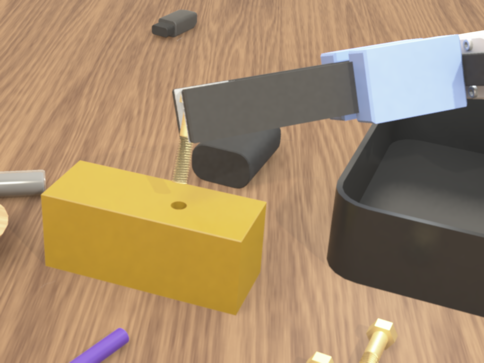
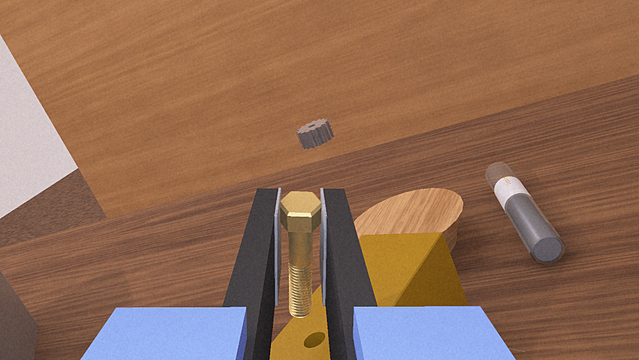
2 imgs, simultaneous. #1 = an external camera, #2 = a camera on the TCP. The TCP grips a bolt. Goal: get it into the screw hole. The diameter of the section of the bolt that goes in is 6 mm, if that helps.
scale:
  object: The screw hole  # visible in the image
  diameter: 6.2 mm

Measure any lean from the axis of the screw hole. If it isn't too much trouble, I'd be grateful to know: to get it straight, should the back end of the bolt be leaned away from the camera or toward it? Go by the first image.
Toward

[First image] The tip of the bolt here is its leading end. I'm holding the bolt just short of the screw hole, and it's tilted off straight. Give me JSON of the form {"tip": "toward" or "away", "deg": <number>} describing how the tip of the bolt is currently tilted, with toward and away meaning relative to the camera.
{"tip": "toward", "deg": 25}

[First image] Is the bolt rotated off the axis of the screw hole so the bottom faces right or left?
Left

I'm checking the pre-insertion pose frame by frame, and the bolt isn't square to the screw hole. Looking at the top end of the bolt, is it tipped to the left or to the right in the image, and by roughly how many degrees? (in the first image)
To the right, about 8°
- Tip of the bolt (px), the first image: (179, 183)
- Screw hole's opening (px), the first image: (178, 205)
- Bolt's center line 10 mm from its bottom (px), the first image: (183, 156)
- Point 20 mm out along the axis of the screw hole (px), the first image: (180, 159)
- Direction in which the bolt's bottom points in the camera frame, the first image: [-0.17, 0.98, 0.06]
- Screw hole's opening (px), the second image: (314, 339)
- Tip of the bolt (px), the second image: (300, 310)
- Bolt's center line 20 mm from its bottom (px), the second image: (300, 252)
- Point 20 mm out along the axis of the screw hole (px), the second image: (285, 279)
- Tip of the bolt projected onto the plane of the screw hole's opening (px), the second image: (314, 339)
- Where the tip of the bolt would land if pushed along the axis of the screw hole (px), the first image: (178, 205)
